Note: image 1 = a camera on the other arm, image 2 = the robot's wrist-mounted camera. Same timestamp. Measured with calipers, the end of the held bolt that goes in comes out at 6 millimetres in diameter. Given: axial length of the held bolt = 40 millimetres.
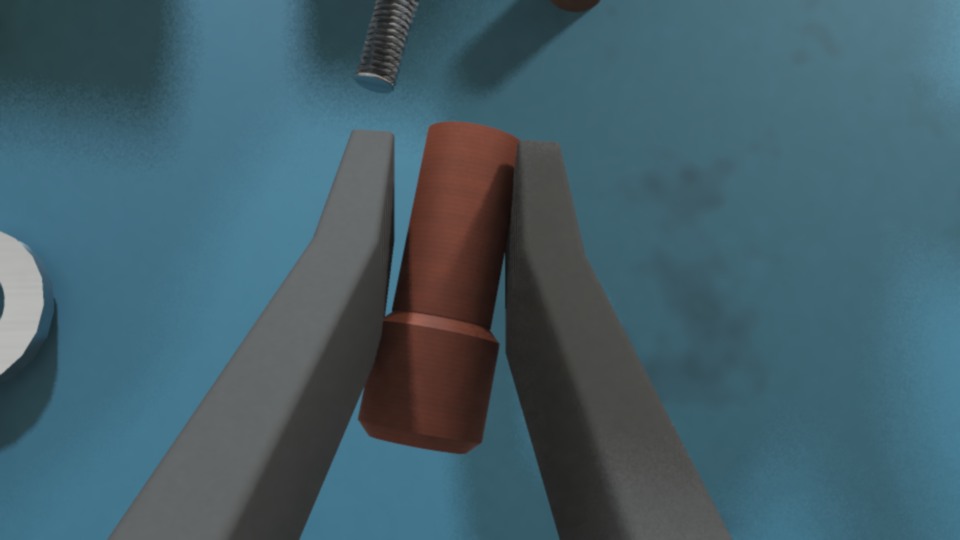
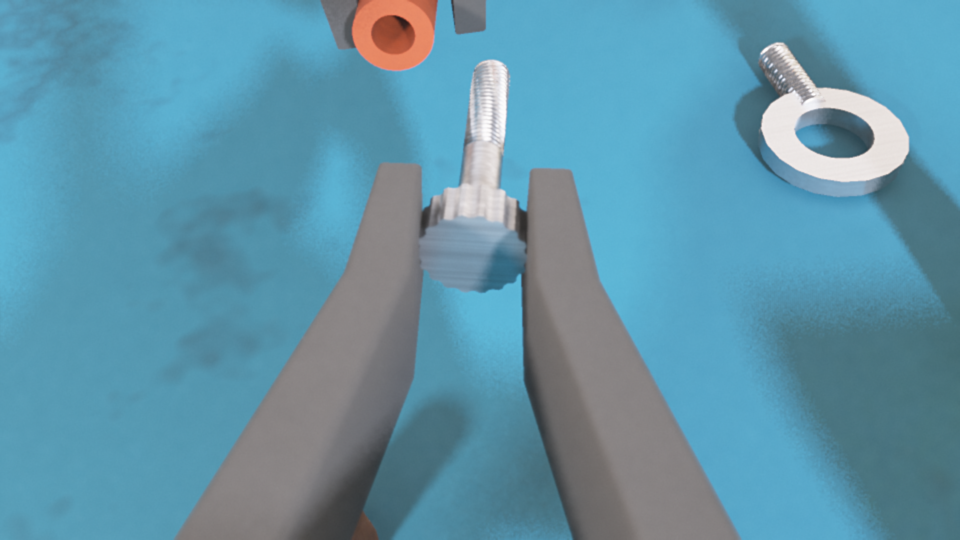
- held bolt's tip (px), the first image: (373, 84)
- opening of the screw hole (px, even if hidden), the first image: (476, 138)
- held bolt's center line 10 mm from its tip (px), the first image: (392, 20)
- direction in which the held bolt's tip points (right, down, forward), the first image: [-0.24, 0.95, -0.20]
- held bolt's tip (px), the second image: (491, 74)
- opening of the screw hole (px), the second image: (393, 35)
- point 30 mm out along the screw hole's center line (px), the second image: (373, 145)
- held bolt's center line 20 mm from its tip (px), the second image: (482, 156)
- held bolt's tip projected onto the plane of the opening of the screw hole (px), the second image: (491, 54)
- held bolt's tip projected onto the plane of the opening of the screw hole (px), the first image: (364, 127)
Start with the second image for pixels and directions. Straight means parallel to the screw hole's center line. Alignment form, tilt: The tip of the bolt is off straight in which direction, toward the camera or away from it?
The tip is off straight by 3° toward the camera.
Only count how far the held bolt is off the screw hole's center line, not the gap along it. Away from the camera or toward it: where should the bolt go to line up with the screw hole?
Toward it
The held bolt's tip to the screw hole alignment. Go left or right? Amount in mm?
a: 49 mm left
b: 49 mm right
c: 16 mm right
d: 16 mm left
d
